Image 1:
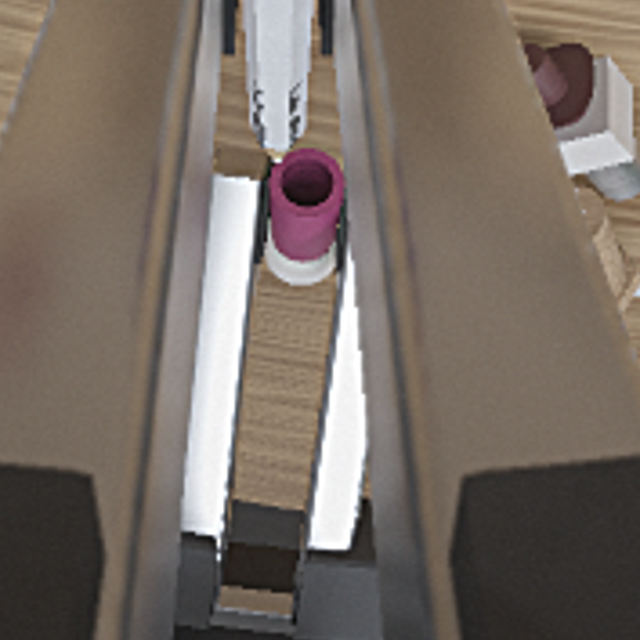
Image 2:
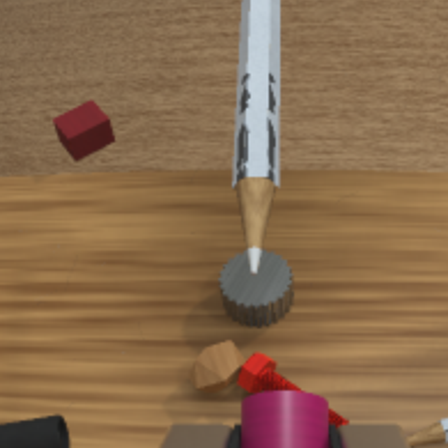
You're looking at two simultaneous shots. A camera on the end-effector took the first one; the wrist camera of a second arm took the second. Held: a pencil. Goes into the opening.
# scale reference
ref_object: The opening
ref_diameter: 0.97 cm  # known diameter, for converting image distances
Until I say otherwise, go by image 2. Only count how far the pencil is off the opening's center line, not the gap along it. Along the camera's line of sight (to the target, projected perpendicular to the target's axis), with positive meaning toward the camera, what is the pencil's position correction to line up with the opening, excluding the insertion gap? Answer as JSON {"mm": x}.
{"mm": -3.0}

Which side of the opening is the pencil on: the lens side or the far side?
the lens side

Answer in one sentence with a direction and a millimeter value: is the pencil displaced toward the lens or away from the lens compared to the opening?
It is displaced 3.0 mm toward the lens.

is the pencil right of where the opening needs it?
no

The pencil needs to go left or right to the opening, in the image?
Right

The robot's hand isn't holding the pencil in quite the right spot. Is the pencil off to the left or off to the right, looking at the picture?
It's off to the left.
